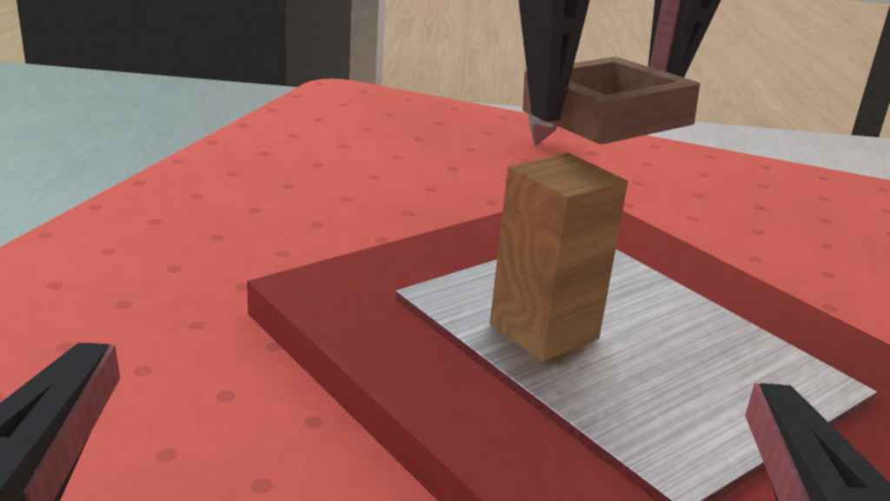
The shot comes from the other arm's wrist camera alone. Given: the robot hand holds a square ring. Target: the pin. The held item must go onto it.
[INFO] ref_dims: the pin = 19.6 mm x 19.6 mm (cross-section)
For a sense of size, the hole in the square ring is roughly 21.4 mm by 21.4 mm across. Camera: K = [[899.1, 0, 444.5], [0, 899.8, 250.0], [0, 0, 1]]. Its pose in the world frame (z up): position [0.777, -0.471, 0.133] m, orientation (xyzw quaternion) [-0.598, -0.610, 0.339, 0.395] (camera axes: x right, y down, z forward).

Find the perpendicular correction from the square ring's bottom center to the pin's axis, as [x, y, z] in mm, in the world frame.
[12.0, -9.8, 0.0]

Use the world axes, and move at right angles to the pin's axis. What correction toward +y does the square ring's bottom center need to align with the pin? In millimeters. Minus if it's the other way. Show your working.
Move to the right ≈ -6.9 mm, along [0.22, 0.98, 0.00]
Move away from the viewer ≈ -13.8 mm, along [-0.98, 0.22, 0.00]
y: -6.9 × 0.98 + -13.8 × 0.22 = -9.8 mm
Answer: -9.8

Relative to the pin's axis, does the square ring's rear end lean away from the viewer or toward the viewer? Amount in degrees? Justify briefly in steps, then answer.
If it were straight, the square ring would be seen about 72° from end-on
It's seen about 73° from end-on
Its rear end leans 73 - 72 = 1° away from the viewer, so its bottom points toward the viewer
Answer: Away, 1°

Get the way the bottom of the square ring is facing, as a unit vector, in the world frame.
[0.03, 0.06, -1.00]

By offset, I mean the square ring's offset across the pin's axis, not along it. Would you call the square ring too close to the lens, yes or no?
No

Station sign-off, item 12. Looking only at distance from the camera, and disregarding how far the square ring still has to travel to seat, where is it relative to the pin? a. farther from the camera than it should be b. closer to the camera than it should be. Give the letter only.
a

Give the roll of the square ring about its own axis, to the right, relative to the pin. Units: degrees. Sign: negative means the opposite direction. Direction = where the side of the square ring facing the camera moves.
-6

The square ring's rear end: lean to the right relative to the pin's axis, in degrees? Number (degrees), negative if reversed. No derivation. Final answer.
-4

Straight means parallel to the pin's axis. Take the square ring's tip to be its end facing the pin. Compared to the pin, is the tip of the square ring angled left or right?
Right.

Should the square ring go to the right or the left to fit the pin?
It should go to the left.

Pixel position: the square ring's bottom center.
(606, 117)

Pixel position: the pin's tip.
(567, 173)

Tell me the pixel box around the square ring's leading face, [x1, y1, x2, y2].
[519, 94, 697, 145]

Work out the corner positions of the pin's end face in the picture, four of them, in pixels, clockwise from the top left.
(507, 166), (568, 152), (628, 180), (567, 197)

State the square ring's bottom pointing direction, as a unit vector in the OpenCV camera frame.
[-0.01, 0.90, 0.43]

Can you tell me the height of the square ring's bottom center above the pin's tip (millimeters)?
10.0 mm

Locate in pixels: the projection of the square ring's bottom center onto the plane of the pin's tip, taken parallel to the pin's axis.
(600, 156)
